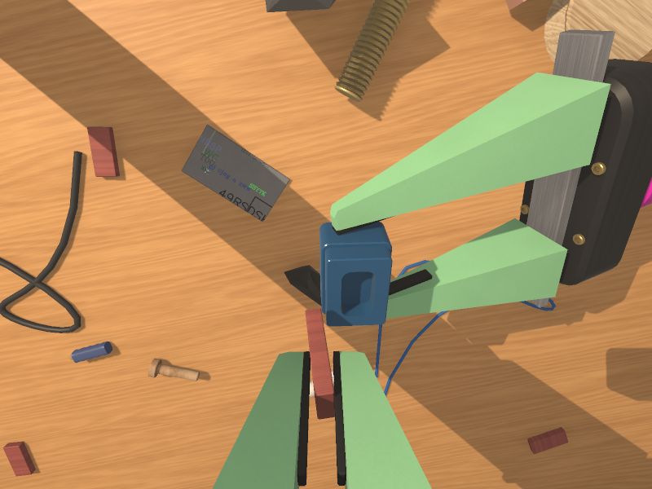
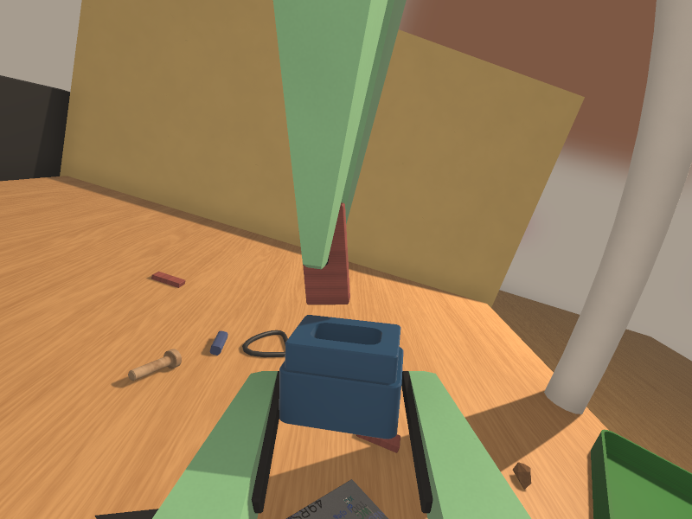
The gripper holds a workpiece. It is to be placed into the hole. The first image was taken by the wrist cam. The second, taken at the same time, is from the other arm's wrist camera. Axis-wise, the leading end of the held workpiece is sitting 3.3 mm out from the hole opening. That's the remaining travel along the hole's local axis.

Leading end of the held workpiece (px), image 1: (314, 321)
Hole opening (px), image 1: (357, 294)
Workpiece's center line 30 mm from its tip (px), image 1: (324, 398)
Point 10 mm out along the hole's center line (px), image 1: (361, 314)
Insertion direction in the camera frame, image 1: [-0.05, -0.53, 0.85]
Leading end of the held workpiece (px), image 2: (328, 301)
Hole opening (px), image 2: (346, 333)
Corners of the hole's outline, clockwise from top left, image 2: (317, 321), (383, 329), (379, 346), (307, 337)
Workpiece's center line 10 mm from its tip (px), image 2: (326, 273)
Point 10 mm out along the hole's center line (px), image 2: (348, 300)
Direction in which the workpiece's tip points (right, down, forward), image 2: [0.06, 0.96, 0.29]
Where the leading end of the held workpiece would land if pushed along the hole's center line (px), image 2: (328, 311)
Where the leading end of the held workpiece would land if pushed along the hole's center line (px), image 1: (314, 315)
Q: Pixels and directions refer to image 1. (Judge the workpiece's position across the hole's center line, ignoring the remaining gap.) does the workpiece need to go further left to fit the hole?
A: no
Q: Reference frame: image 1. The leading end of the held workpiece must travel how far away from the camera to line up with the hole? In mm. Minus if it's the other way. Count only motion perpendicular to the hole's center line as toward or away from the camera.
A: -7.5
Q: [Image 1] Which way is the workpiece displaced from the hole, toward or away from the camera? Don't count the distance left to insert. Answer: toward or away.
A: away
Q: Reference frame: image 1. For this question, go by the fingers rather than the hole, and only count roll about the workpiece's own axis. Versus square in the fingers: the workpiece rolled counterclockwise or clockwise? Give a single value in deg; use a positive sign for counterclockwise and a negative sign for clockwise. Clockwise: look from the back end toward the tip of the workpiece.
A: 2.7
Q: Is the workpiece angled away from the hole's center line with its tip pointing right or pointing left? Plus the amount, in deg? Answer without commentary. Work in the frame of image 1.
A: Left, 4.0°
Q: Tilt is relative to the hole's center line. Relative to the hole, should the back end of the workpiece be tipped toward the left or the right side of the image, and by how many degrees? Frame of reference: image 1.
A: Toward the left side, 4.0 degrees
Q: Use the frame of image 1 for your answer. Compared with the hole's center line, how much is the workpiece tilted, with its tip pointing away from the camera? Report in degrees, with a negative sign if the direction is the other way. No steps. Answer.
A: -5.8
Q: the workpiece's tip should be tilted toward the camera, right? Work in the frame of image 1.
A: no
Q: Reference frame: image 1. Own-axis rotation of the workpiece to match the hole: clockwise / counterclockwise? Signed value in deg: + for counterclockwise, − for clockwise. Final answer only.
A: -3.2
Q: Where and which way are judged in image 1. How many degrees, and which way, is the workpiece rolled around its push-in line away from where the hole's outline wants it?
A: 3.2° counterclockwise.
